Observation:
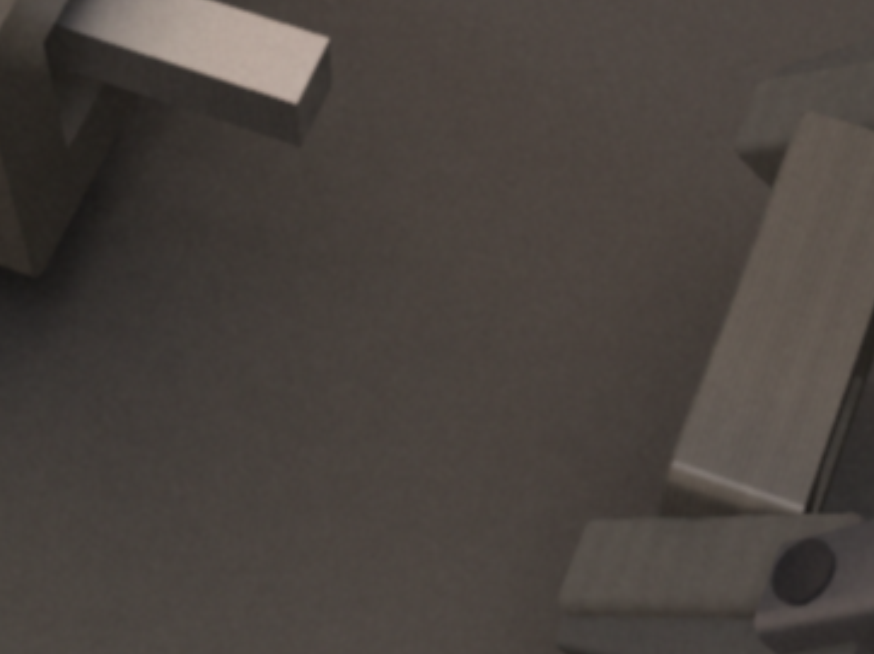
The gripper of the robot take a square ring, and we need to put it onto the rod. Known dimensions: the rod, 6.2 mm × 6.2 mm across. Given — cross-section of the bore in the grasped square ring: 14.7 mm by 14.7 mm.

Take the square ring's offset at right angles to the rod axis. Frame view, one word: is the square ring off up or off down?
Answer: down
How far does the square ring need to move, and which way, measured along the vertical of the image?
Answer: 10.5 mm toward the top
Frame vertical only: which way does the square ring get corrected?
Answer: Toward the top
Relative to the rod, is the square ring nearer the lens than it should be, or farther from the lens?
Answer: Farther
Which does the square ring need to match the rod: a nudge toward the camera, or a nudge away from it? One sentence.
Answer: It needs a nudge toward the camera.
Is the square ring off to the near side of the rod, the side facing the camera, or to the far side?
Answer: far
